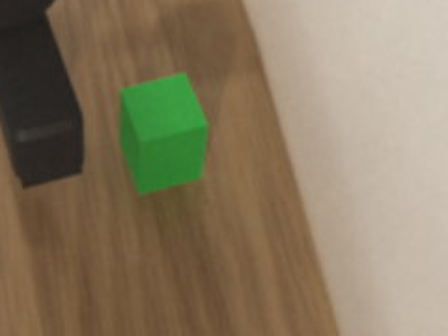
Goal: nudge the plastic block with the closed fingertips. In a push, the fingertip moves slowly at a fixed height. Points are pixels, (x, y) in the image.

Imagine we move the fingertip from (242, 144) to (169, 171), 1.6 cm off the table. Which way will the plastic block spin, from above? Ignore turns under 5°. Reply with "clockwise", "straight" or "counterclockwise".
clockwise
